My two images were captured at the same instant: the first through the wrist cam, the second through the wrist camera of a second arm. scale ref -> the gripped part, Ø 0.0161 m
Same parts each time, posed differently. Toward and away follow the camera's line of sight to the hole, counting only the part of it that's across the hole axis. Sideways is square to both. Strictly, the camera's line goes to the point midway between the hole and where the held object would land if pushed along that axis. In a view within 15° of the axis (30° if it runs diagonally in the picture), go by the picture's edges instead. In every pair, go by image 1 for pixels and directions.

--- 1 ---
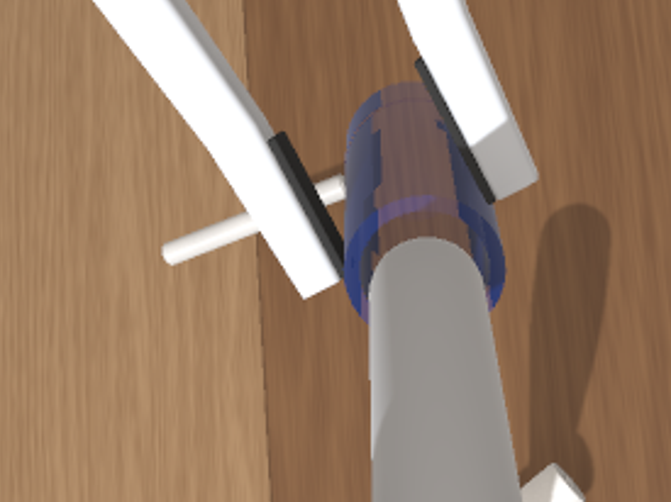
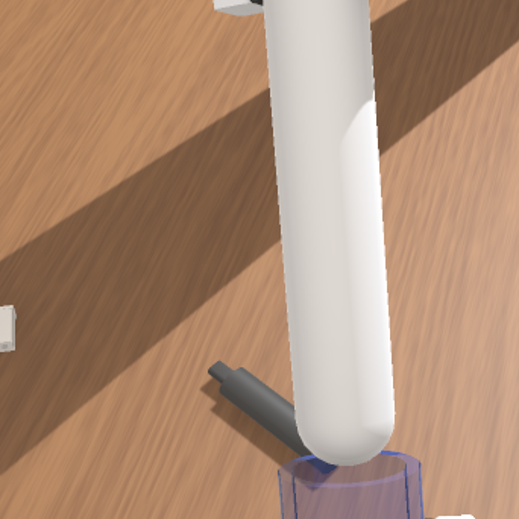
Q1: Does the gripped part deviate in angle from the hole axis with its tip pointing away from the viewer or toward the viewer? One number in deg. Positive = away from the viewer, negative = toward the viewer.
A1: 0
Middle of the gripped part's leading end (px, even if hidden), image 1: (424,273)
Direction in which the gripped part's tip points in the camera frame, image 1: [0.04, -0.39, 0.92]

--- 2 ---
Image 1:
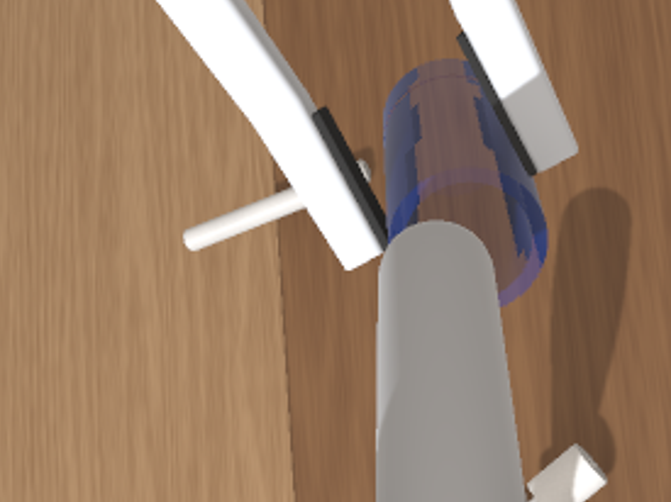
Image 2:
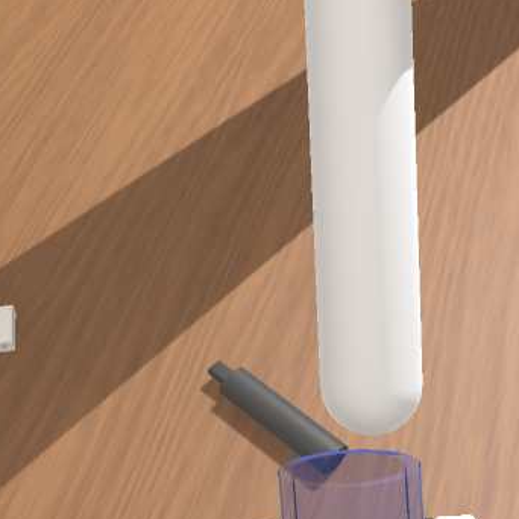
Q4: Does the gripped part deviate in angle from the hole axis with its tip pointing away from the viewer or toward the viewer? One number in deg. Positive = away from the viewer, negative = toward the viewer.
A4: -2
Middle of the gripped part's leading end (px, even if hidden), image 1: (434,254)
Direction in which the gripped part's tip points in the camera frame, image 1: [0.05, -0.42, 0.90]

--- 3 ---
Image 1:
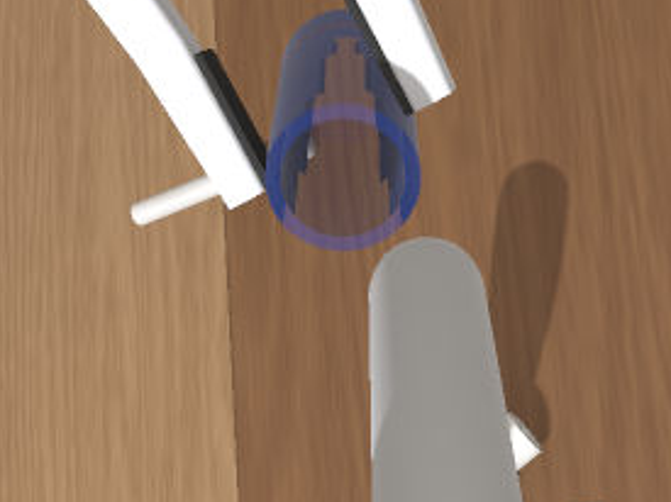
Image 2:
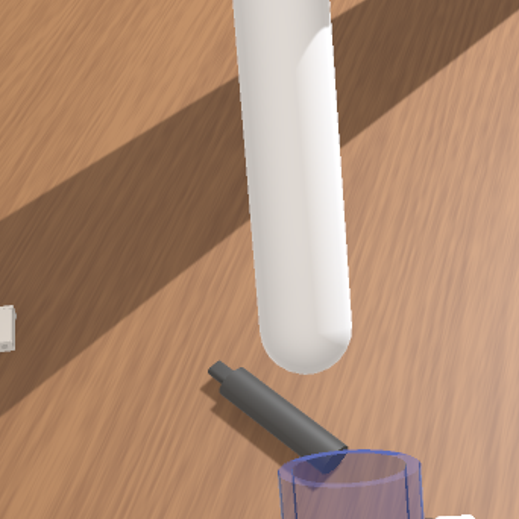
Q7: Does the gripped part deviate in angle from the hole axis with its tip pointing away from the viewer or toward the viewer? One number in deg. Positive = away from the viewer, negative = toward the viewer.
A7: 0
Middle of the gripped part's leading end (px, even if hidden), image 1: (424,273)
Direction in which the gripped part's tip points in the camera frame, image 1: [0.04, -0.39, 0.92]

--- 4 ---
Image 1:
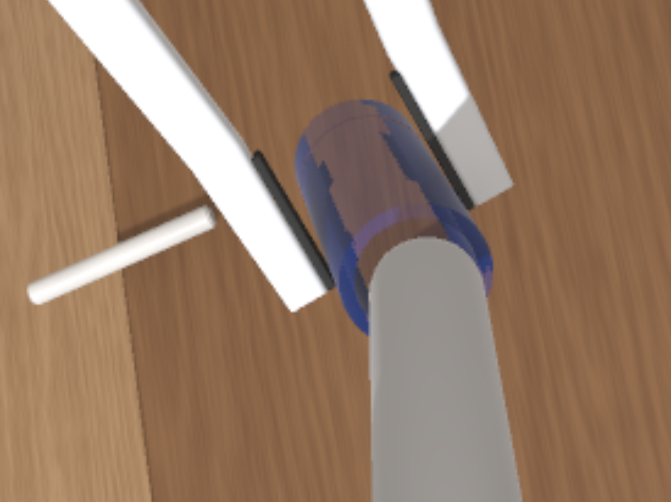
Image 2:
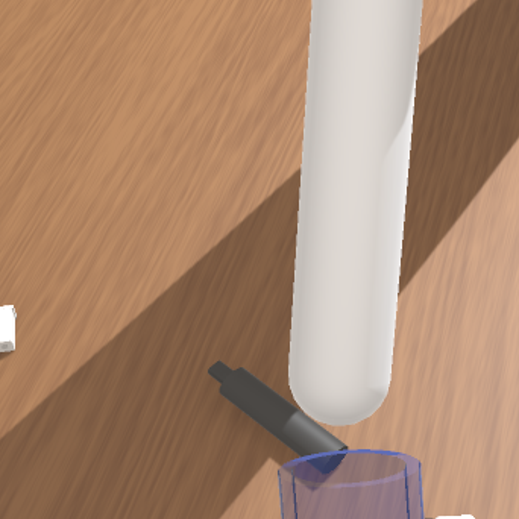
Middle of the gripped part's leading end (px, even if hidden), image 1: (424,273)
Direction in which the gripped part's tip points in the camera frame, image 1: [0.04, -0.39, 0.92]
